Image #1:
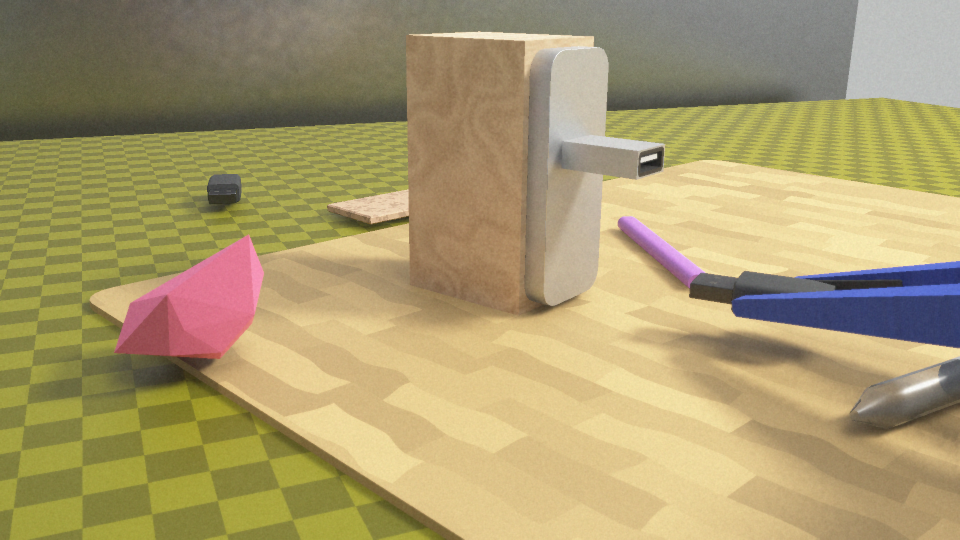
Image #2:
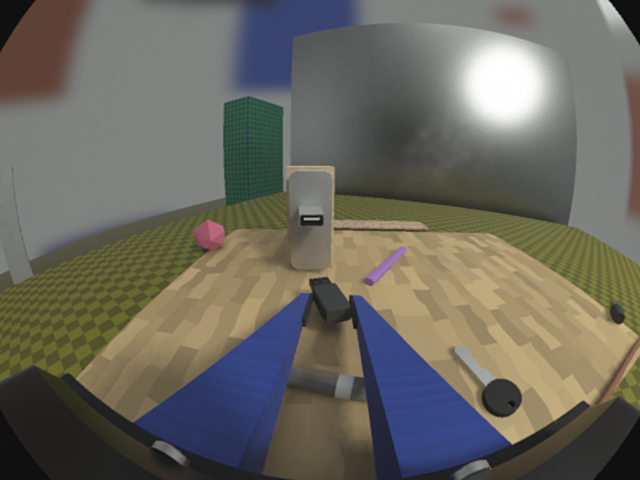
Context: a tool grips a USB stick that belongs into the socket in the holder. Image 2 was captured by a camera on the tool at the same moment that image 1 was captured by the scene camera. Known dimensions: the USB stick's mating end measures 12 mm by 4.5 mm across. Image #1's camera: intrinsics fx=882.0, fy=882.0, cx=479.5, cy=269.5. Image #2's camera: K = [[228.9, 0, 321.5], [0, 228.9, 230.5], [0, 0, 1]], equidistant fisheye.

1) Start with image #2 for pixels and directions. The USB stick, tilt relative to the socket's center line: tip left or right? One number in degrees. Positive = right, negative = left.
-11.5
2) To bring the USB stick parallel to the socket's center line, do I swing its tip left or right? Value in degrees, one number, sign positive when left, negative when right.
-11.5
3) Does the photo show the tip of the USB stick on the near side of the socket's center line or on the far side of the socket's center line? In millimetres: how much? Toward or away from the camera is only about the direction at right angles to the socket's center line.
far side, 34 mm
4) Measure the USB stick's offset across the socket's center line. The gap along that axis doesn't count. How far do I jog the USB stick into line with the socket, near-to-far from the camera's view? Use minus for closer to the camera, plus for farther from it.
-34 mm
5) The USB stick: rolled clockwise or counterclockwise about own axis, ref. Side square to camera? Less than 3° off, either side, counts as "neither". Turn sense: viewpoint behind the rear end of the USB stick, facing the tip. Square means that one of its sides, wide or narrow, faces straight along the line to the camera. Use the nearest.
clockwise
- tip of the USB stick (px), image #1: (694, 284)
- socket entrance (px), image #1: (651, 161)
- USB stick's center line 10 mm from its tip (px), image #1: (730, 290)
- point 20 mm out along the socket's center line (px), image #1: (717, 170)
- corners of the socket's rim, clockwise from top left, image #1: (640, 156), (662, 150), (660, 166), (639, 173)
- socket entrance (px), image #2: (311, 220)
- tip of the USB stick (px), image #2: (318, 280)
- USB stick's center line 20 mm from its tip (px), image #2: (328, 298)
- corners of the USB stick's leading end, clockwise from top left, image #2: (308, 278), (327, 276), (327, 282), (308, 285)
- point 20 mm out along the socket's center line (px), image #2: (313, 230)
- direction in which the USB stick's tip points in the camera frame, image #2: [-0.29, -0.29, 0.91]
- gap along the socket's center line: 15 mm
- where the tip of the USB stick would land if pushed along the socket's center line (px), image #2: (316, 269)
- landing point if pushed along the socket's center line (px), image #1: (648, 274)
